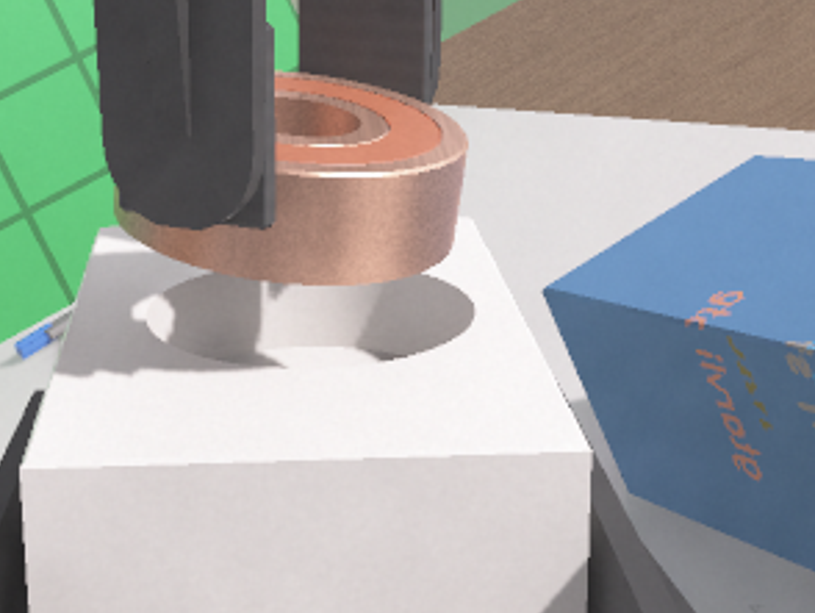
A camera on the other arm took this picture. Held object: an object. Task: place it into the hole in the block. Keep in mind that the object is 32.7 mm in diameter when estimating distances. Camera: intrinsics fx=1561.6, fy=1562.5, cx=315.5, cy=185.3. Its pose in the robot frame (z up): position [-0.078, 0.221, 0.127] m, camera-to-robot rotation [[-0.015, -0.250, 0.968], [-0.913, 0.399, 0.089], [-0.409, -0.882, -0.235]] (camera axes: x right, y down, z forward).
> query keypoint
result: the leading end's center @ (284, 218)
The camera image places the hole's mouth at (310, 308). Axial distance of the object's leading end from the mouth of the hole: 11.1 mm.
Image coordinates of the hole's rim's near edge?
(313, 368)

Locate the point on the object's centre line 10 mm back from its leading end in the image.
(295, 118)

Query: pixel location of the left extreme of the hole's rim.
(146, 312)

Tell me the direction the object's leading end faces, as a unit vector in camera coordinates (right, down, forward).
[-0.11, 0.94, 0.32]

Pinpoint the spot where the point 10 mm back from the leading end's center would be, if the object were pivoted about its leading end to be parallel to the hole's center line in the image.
(282, 115)

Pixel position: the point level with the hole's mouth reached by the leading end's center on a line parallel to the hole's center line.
(286, 327)

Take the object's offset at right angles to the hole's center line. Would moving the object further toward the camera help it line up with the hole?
No

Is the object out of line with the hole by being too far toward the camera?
Yes

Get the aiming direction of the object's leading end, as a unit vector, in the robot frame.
[0.08, 0.50, -0.86]

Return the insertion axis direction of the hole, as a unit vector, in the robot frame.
[0.00, 0.40, -0.92]

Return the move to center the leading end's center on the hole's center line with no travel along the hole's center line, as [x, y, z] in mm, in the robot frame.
[5.5, -2.2, -1.0]

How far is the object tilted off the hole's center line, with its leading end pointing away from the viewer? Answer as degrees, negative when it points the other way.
5

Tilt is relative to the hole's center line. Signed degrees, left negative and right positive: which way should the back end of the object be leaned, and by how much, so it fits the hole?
-7°

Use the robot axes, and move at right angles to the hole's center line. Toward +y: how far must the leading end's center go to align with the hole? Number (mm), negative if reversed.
-2.2

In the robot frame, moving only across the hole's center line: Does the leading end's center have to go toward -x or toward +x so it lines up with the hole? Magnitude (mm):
5.5 mm +x

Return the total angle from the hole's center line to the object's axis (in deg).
8
